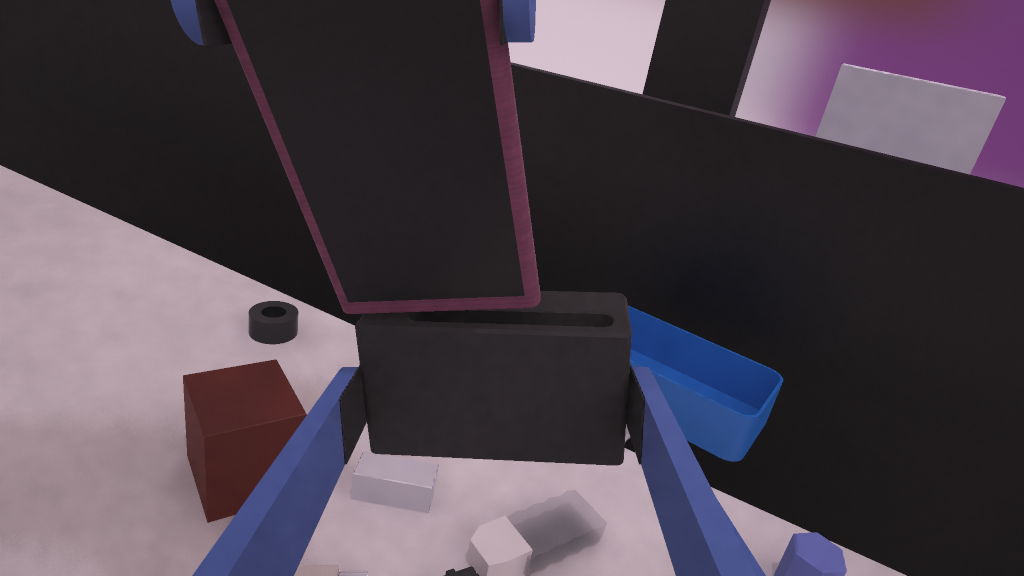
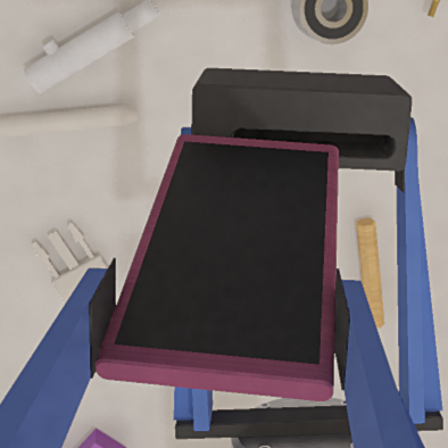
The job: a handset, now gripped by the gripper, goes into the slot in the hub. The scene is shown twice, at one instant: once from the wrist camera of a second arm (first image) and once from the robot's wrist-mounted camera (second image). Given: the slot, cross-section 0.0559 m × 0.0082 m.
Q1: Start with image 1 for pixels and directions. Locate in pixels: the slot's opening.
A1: [510, 316]
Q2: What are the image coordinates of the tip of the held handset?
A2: [440, 303]
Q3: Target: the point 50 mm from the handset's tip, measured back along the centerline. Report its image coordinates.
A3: [396, 140]
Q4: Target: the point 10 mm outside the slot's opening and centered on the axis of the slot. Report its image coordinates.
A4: [510, 283]
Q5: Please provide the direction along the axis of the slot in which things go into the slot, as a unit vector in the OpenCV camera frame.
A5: [0.01, 0.92, 0.40]
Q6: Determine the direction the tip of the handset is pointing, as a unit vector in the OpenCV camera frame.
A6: [0.11, 0.74, 0.66]
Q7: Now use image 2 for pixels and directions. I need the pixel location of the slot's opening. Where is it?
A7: [312, 143]
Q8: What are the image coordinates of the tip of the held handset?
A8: [257, 147]
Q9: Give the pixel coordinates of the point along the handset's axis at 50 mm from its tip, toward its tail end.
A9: [239, 242]
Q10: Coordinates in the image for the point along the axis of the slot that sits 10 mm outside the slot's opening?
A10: [314, 150]
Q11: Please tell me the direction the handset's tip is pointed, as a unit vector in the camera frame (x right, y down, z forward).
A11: [0.11, -0.56, 0.82]
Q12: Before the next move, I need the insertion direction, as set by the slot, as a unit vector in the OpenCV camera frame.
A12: [0.02, -0.27, 0.96]
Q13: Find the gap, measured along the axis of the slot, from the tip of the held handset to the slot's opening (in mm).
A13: 4.0 mm
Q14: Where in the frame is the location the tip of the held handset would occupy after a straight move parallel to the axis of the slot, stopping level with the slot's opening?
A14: [257, 144]
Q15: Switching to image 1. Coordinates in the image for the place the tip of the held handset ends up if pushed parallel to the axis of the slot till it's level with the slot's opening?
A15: [441, 316]
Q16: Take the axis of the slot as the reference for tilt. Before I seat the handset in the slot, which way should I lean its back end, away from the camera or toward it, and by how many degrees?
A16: Away from the camera, by 18 degrees.
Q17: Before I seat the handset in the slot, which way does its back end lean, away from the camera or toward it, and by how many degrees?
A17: Toward the camera, by 18 degrees.
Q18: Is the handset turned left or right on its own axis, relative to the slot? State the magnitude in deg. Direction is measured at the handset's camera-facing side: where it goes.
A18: 0 deg
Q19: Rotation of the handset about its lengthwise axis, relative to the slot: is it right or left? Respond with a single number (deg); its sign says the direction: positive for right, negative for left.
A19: 0
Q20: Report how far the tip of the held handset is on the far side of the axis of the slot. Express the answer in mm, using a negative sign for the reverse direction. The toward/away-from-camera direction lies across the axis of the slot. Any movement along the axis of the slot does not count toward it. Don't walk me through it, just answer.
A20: 2.0
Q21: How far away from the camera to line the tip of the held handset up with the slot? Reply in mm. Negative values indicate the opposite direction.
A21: -2.0
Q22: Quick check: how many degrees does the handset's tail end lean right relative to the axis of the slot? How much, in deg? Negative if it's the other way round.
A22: -7
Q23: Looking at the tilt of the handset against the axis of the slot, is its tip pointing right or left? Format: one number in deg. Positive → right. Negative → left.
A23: 7
